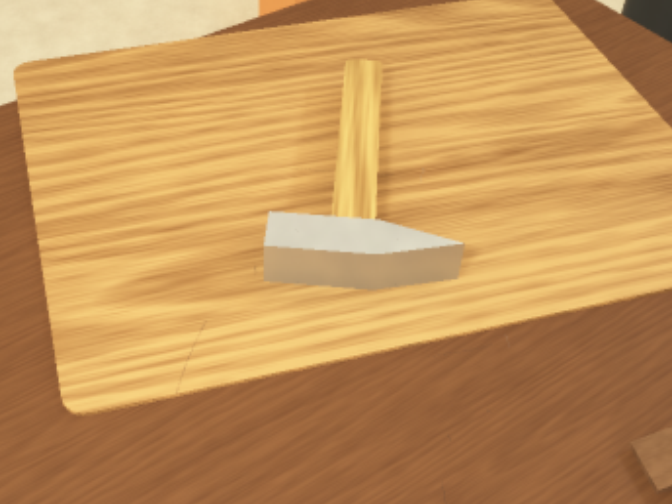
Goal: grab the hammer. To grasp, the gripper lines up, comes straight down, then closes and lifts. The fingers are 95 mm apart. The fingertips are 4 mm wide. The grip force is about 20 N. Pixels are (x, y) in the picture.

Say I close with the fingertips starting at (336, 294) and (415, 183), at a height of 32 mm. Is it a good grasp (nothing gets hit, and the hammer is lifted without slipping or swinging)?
No.
